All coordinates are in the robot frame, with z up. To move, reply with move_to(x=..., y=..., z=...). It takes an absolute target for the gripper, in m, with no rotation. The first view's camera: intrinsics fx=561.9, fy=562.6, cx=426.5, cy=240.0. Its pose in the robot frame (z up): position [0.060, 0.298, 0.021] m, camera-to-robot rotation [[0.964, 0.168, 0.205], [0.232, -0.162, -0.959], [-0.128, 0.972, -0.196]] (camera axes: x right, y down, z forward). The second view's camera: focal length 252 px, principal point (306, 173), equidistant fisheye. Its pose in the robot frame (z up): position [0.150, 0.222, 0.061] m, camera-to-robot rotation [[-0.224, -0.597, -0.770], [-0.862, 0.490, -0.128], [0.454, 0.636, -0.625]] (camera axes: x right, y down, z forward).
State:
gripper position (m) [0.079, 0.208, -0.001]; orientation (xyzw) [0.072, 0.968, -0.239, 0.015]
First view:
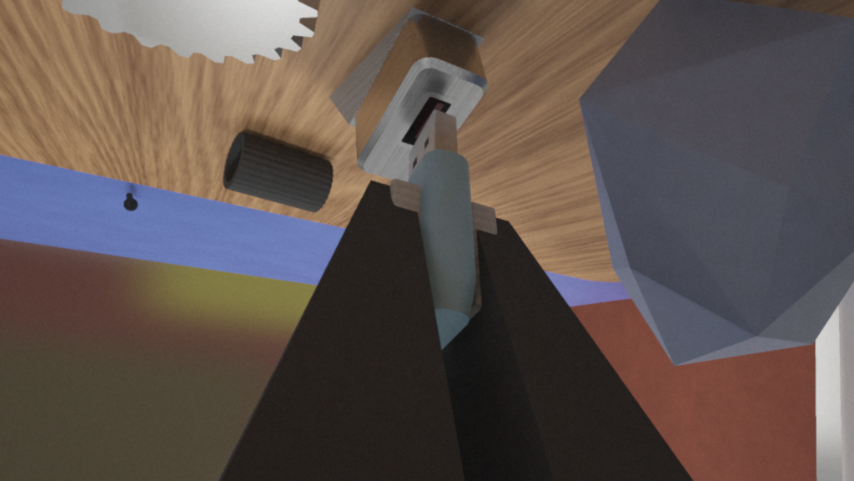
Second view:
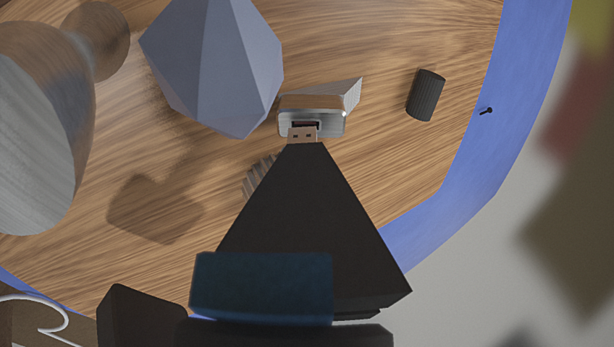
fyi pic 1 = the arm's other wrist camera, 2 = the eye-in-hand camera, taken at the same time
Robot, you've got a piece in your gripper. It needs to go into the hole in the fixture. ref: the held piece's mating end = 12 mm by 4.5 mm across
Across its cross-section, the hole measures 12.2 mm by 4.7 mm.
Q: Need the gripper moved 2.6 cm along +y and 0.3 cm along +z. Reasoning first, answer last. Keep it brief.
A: Now at [0.079, 0.208, -0.001]
Move by [0.000, 0.026, 0.003]
x: 0.079 + 0.000 = 0.079
y: 0.208 + 0.026 = 0.234
z: -0.001 + 0.003 = 0.002
So: move_to(x=0.079, y=0.234, z=0.002)
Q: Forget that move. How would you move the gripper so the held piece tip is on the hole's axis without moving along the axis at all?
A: move_to(x=0.078, y=0.207, z=-0.001)
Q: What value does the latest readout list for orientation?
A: [0.072, 0.968, -0.239, 0.015]
